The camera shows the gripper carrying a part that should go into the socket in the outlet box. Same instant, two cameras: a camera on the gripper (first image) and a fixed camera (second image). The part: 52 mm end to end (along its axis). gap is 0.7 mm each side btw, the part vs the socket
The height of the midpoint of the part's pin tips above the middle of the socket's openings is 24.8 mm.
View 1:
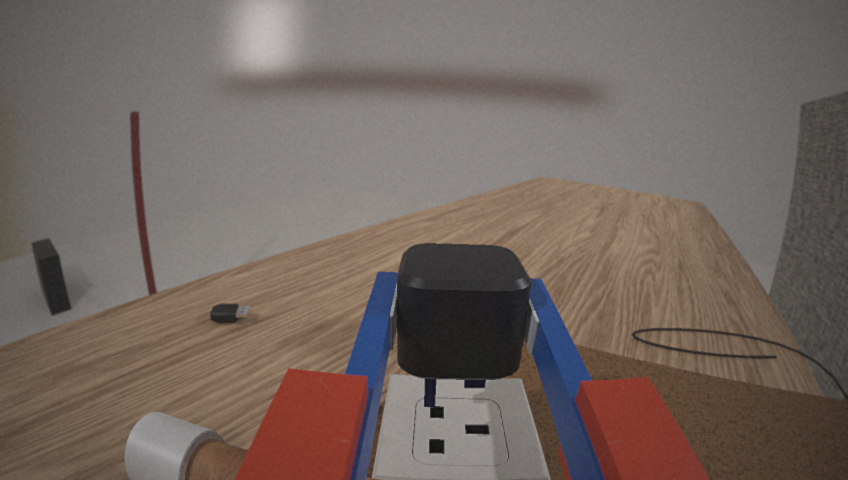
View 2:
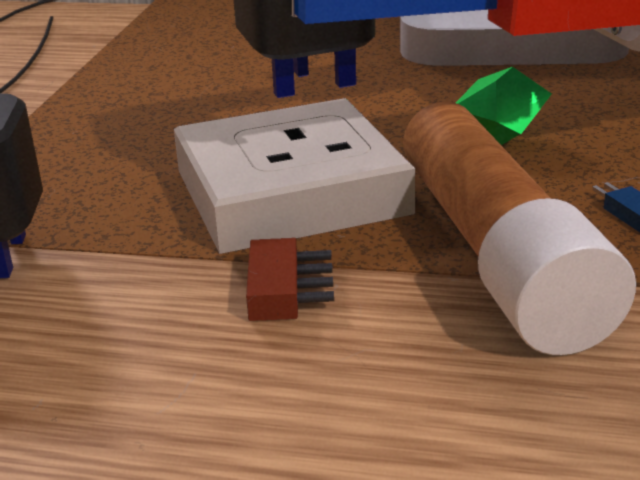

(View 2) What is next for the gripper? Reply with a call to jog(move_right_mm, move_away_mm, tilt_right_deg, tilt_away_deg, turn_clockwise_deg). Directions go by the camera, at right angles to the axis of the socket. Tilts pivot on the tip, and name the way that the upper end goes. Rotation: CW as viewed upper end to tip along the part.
jog(-3.1, 3.3, 0, 1, 0)
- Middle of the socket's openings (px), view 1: [459, 429]
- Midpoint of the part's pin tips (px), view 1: [454, 385]
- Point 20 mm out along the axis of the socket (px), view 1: [463, 392]
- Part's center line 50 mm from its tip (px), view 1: [462, 264]
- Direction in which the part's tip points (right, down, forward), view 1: [-0.02, 0.96, 0.28]
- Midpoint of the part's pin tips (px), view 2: [306, 80]
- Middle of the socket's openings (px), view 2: [301, 141]
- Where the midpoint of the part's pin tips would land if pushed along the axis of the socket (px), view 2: [309, 145]
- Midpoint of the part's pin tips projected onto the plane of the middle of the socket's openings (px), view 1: [450, 431]
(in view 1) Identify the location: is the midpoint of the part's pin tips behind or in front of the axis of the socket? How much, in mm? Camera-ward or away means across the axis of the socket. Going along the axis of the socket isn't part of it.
In front, 2.4 mm
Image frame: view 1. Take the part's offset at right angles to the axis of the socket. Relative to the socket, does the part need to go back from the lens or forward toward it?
Back from the lens, 2.4 mm.
